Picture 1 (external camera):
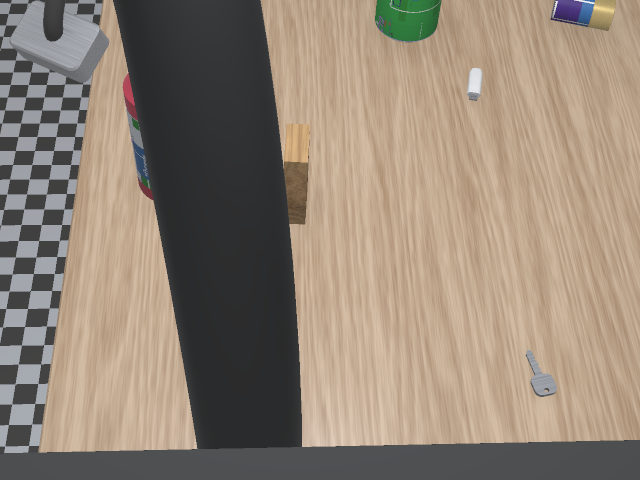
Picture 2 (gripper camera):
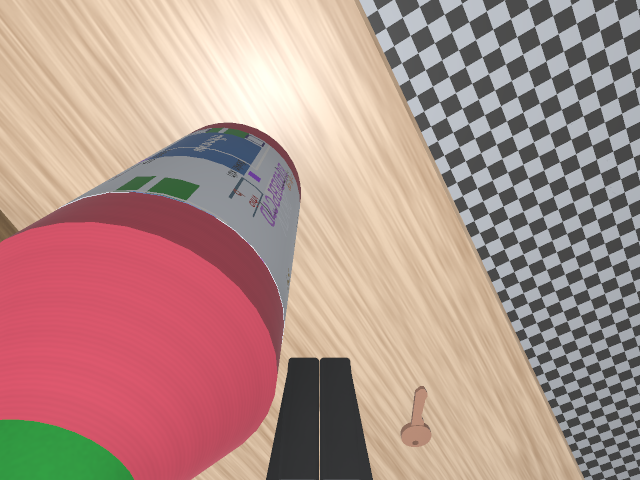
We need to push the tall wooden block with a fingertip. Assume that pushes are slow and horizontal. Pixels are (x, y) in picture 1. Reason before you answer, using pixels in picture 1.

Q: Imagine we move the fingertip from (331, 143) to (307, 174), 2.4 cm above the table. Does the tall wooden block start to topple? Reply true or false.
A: Center of mass: (296, 175)
The push is 2.4 cm up, and the edge of the base is 2.3 cm past the center of mass.
Tipping takes table friction over about 1.0, and most tables have less.
Answer: false
